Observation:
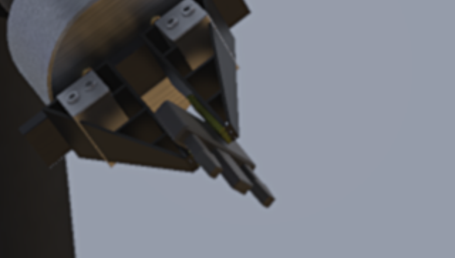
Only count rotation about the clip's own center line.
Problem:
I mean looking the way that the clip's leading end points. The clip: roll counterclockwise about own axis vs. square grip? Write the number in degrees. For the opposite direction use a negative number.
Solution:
-20
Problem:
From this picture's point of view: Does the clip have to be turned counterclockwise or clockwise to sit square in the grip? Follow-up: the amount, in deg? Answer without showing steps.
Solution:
Clockwise, 20 degrees
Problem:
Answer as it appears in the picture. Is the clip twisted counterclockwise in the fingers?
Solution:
Yes
